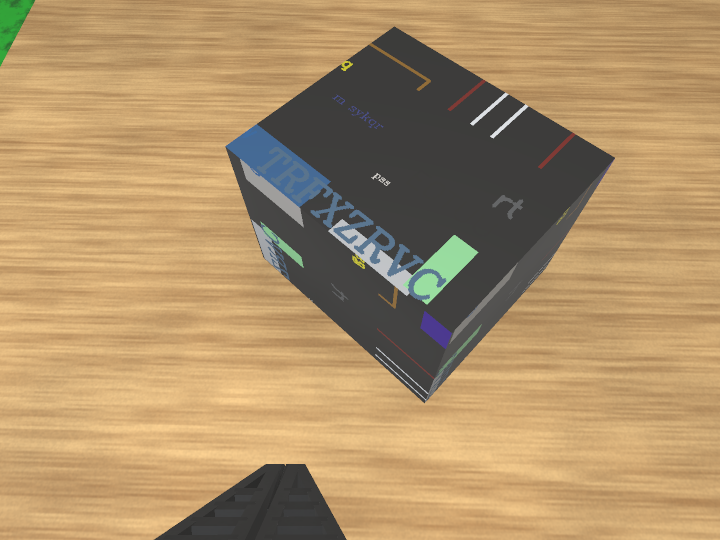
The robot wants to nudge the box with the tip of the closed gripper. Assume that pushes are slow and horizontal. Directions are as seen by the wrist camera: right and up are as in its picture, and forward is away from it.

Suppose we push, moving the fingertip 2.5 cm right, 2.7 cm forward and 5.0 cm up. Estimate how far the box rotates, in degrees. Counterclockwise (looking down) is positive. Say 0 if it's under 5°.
0

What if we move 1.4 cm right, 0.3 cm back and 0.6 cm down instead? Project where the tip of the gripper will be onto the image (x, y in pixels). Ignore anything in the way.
(344, 531)
